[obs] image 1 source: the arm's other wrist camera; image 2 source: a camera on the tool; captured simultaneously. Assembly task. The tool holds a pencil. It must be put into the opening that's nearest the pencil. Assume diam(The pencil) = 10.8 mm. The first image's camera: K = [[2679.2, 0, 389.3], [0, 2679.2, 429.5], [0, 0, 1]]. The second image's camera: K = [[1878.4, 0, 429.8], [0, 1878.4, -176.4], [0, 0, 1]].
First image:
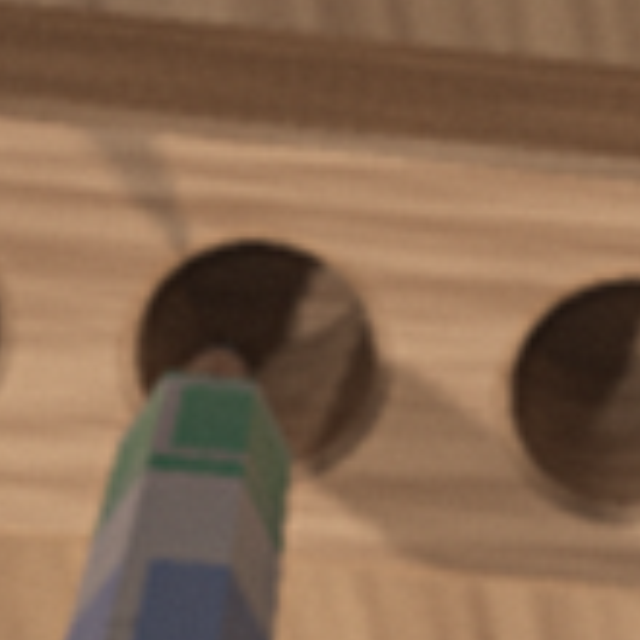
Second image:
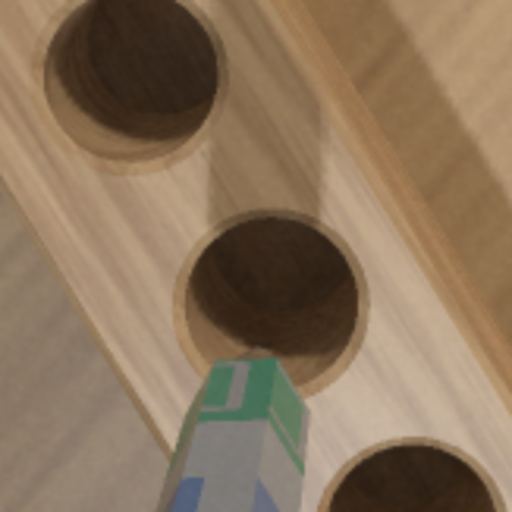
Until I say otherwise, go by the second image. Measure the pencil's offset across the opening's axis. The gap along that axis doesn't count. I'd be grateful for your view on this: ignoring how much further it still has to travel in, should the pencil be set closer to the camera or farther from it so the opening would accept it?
closer
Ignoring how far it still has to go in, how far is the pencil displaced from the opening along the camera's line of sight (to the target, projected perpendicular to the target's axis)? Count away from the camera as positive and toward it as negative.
+3.0 mm
